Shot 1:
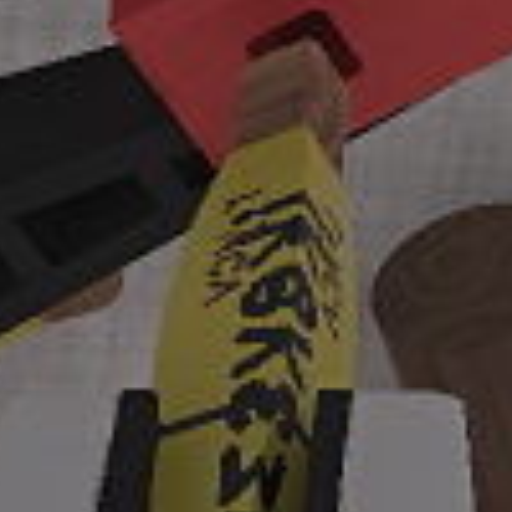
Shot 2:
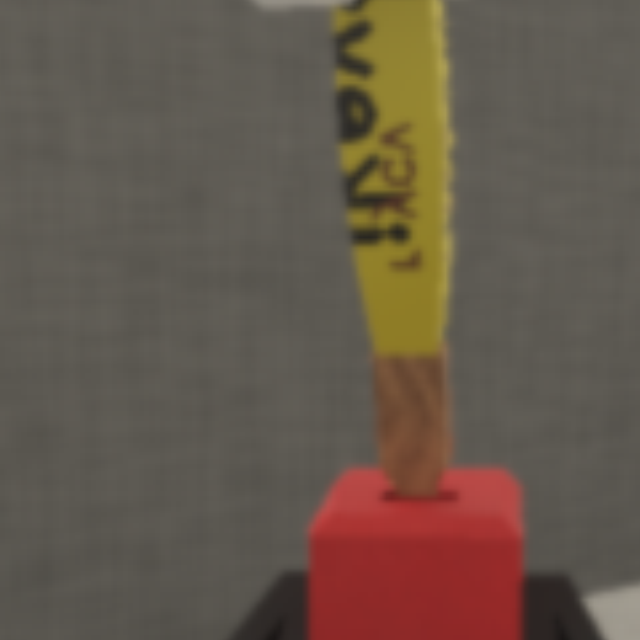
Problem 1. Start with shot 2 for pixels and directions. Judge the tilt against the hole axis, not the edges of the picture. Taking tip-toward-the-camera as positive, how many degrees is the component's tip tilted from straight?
-5 degrees
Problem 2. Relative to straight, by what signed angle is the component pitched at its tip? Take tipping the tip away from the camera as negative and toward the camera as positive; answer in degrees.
-5°
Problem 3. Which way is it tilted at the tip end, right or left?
right
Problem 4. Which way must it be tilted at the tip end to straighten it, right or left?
left
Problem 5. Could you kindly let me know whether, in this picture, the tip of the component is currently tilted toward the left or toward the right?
The tip is tilted toward the right.
